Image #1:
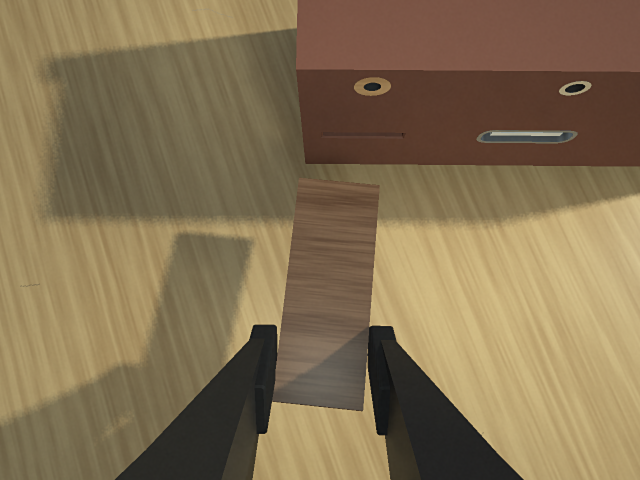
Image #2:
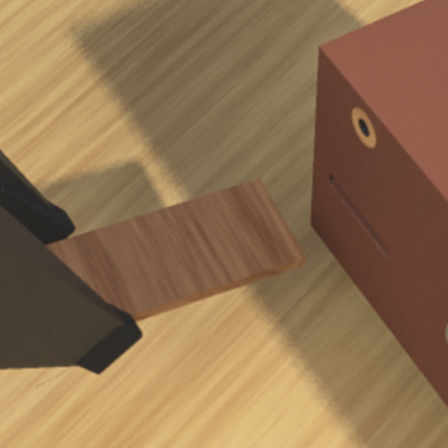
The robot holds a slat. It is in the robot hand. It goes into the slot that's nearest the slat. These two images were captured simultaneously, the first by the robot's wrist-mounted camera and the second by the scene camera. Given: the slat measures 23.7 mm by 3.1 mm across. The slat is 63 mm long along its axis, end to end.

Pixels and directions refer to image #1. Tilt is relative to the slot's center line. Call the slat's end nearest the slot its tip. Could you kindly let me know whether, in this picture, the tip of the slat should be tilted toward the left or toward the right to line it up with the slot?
The tip should be tilted toward the left.
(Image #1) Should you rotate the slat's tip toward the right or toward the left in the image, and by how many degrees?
Toward the left, 4.9°
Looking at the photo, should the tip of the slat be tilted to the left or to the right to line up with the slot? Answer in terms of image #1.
To the left.
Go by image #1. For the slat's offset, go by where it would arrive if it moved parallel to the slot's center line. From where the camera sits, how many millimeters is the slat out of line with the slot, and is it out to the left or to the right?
7 mm, to the left
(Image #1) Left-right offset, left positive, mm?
7 mm
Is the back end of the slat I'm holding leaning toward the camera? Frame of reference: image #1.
Yes.
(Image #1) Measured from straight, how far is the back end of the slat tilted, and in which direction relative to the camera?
4.7°, toward the camera
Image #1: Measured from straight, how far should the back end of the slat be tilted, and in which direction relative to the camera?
4.7°, away from the camera
